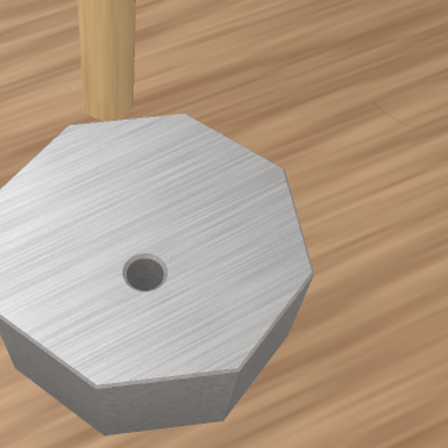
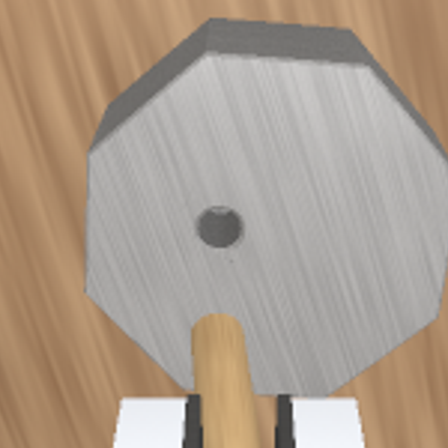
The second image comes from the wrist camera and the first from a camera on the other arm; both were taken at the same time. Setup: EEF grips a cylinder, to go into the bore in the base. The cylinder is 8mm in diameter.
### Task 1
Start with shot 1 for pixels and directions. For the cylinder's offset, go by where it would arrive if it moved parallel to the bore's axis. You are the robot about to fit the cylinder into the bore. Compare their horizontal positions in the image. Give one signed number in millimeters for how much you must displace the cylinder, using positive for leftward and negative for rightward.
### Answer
-5.9 mm
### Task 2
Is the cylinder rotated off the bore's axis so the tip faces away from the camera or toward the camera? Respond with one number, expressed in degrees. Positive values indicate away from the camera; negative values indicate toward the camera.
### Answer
-5.0
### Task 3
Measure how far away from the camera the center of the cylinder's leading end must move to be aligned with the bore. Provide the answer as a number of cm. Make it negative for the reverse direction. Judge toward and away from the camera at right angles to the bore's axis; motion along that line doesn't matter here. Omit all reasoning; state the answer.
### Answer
0.04
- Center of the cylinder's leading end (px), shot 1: x=108, y=103
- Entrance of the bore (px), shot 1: x=145, y=272
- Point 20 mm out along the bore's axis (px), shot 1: x=145, y=221
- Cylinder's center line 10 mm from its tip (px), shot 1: x=107, y=48
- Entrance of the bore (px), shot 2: x=219, y=230
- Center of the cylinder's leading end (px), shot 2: x=217, y=335
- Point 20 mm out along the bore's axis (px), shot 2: x=217, y=274
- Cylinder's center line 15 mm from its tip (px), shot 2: x=223, y=394
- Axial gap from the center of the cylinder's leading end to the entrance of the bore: 5.30 cm
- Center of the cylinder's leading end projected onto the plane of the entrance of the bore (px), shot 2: x=222, y=202
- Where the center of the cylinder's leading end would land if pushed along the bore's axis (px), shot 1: x=119, y=274
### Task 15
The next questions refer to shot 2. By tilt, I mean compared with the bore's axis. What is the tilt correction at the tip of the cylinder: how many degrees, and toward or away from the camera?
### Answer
2.8° away from the camera
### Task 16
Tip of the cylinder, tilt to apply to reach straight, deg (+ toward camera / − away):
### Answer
-2.8°
